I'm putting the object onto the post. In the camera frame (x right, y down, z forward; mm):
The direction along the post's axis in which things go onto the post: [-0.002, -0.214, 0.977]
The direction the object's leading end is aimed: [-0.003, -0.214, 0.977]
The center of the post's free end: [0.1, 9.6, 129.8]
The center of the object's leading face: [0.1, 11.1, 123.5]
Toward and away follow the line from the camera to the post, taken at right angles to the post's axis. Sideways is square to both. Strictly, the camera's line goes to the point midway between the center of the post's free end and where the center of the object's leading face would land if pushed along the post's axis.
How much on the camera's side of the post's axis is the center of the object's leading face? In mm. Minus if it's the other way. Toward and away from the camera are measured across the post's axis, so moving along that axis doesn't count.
-0.1
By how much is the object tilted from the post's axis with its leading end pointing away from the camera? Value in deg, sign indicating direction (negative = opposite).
0.0
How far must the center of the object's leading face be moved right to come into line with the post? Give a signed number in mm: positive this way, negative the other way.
0.0
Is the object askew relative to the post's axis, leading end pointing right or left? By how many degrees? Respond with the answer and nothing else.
0.1° left
